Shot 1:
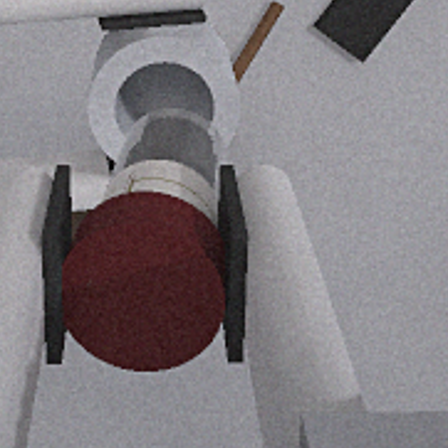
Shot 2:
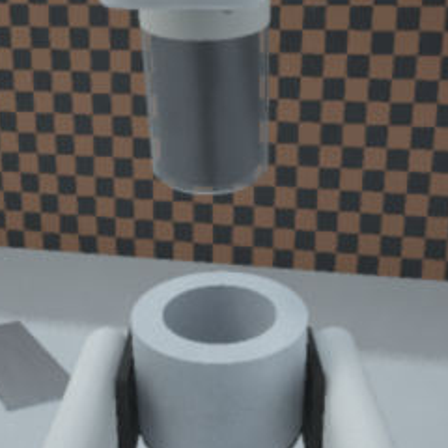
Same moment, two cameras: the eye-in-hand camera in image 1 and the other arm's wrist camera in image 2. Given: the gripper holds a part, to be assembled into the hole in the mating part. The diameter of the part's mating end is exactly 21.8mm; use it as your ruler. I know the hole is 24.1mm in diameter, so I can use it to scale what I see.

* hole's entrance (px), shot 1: (164, 109)
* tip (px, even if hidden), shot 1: (174, 155)
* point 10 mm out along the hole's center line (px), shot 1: (165, 124)
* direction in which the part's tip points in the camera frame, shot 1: [0.10, -0.30, 0.95]
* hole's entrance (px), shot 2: (219, 312)
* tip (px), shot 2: (210, 169)
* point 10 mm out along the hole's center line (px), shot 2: (219, 270)
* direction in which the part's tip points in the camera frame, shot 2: [0.01, 0.83, 0.56]
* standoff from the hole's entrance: 30.9 mm
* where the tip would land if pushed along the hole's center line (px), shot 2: (213, 308)
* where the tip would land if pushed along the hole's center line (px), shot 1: (170, 103)

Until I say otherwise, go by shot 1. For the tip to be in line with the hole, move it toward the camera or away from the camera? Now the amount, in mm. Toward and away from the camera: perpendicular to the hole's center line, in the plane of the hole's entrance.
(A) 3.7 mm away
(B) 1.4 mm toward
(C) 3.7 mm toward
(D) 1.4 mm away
D

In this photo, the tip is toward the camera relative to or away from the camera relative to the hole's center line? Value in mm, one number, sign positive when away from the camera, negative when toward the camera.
-1.4

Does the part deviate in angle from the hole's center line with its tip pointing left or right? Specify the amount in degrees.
right, 7°

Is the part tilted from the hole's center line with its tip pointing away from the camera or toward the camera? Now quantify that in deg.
away, 1°

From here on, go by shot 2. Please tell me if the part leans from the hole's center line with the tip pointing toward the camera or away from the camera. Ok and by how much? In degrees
away, 7°

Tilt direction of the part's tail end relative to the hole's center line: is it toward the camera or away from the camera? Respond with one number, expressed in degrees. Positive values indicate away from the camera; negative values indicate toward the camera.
-7
